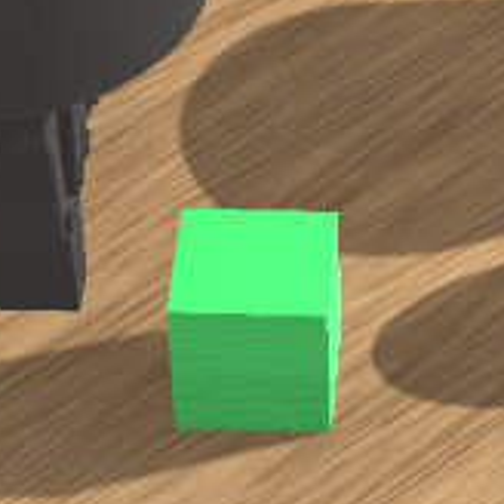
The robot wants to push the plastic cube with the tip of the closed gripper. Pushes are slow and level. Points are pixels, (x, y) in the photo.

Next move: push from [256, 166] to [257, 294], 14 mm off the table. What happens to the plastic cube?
It slides along with almost no turn.

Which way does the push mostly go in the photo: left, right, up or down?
down
